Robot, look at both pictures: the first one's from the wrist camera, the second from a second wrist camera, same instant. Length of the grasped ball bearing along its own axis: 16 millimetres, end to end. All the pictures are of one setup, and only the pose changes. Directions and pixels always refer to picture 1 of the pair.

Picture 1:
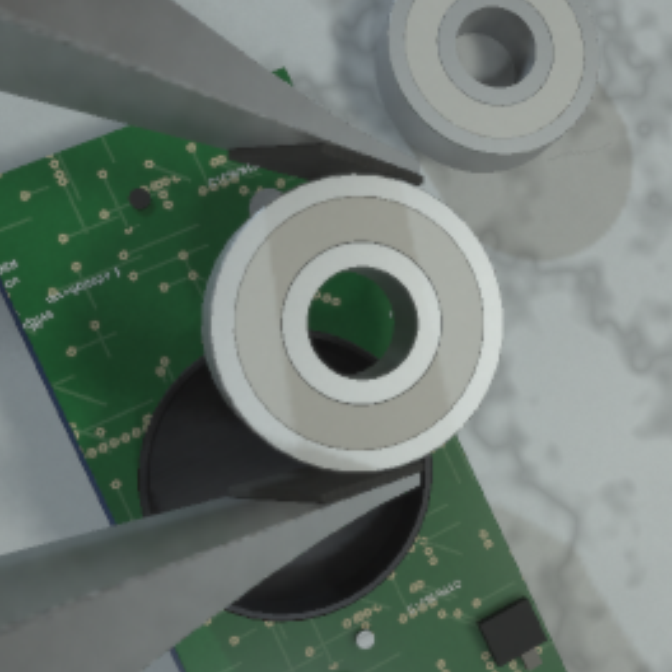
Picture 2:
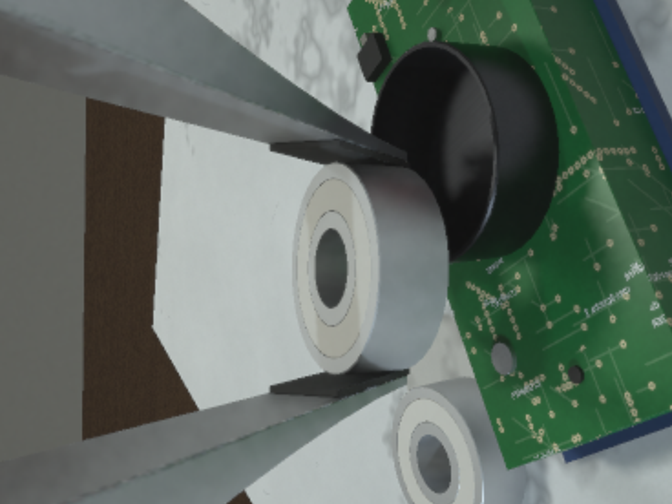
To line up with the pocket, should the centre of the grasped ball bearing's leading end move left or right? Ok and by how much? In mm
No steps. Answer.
Left, 8 mm

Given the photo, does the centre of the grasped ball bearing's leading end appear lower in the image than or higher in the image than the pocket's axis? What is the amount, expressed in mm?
Higher, 25 mm
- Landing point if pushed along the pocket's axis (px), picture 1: (339, 326)
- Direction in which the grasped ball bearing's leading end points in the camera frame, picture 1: [-0.31, 0.00, 0.95]

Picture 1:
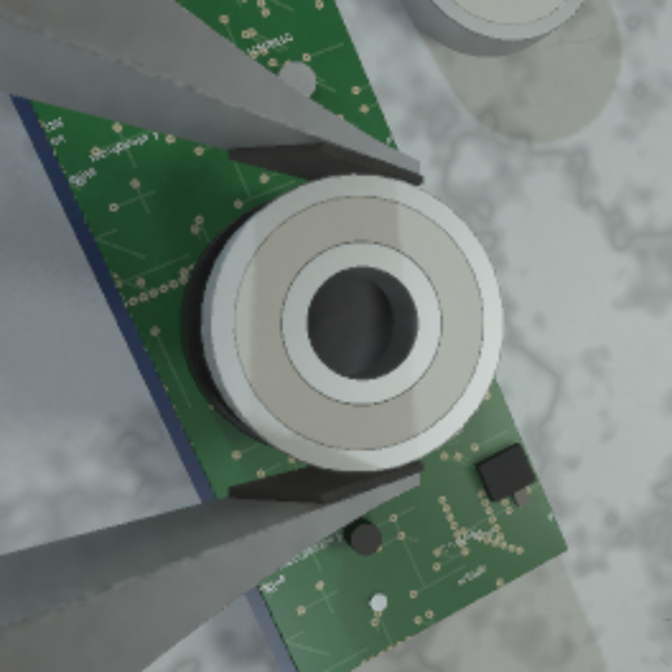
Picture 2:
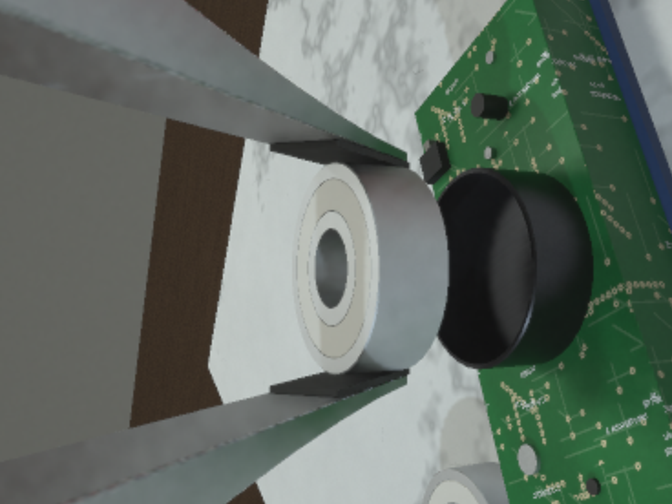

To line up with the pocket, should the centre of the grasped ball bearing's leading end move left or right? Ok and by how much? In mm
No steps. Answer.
0 mm

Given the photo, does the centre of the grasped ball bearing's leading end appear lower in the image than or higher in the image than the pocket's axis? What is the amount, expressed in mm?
0 mm
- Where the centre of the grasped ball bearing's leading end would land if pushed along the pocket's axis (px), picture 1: (320, 323)
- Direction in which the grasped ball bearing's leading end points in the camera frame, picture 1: [-0.31, 0.00, 0.95]

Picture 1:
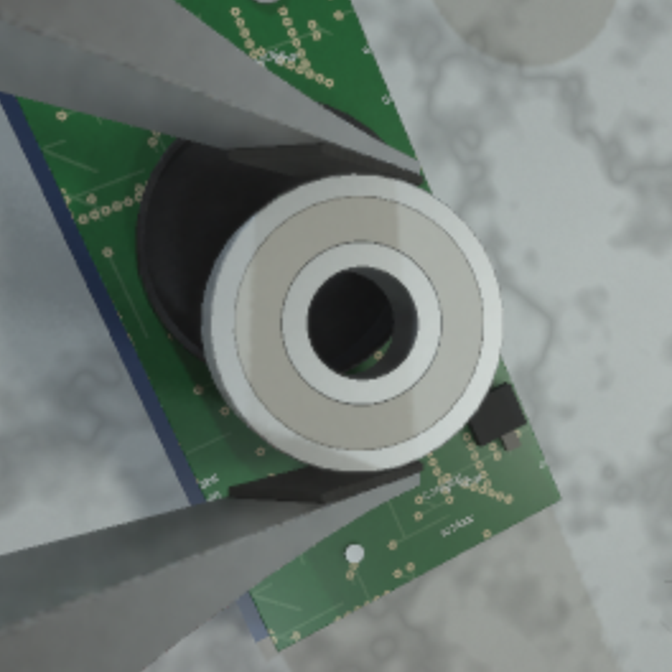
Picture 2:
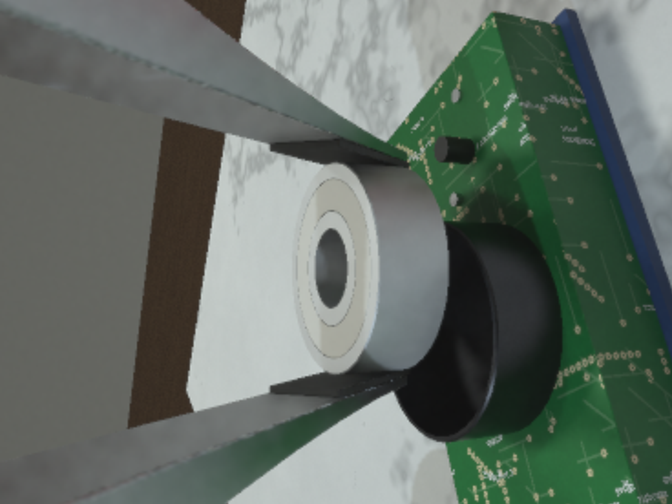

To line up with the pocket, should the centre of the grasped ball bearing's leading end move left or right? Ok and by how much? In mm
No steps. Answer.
Left, 8 mm

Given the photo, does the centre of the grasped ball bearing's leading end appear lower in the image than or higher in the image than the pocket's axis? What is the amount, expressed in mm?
Lower, 14 mm
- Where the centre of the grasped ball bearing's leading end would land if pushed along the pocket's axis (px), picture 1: (337, 323)
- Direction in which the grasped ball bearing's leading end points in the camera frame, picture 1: [-0.31, 0.00, 0.95]

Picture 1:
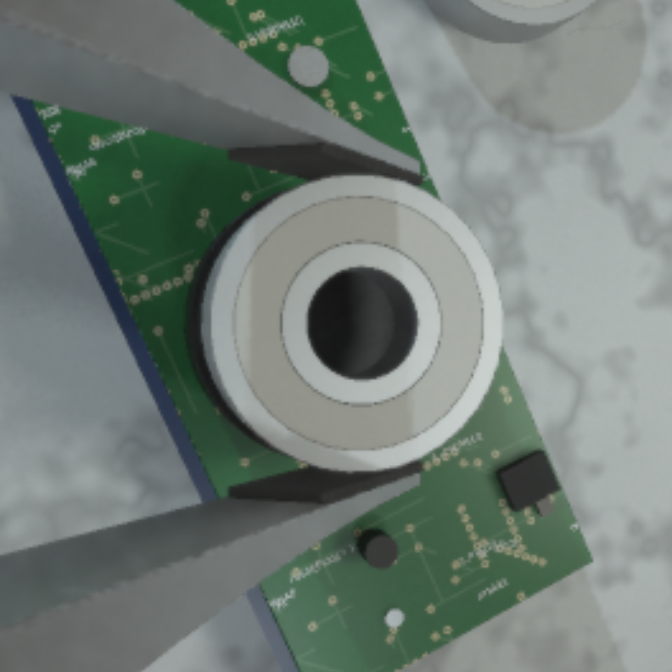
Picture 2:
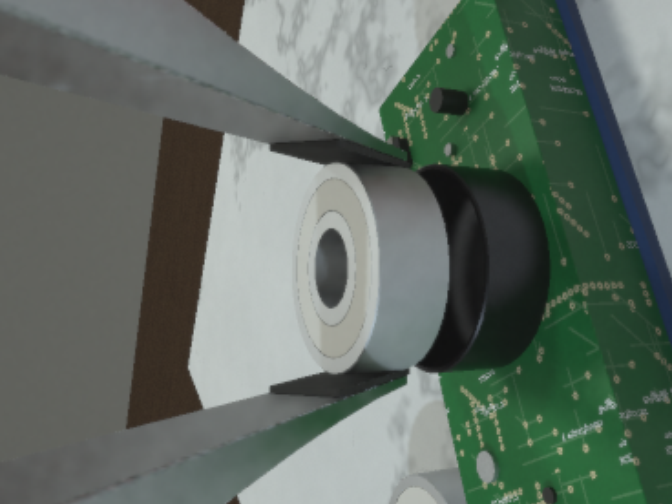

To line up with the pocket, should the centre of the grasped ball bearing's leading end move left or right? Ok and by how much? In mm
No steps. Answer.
0 mm

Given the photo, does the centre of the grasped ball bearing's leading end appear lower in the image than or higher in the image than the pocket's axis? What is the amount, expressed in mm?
0 mm
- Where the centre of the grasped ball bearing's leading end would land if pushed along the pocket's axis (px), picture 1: (333, 323)
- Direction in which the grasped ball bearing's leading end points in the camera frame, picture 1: [-0.31, 0.00, 0.95]

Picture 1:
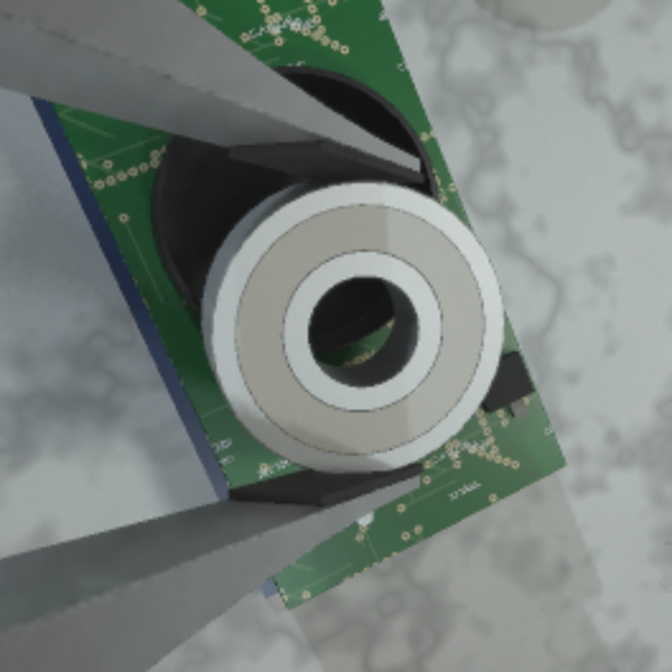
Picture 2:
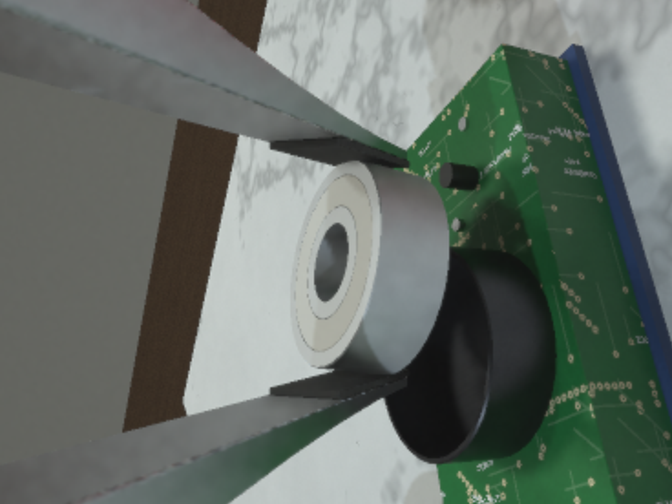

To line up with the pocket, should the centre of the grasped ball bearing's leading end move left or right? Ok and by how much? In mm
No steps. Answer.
Left, 5 mm

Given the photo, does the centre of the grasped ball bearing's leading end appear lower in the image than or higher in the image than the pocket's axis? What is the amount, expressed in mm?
Lower, 17 mm
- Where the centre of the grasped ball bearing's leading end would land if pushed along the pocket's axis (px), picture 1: (335, 313)
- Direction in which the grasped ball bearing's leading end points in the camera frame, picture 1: [-0.32, -0.17, 0.93]
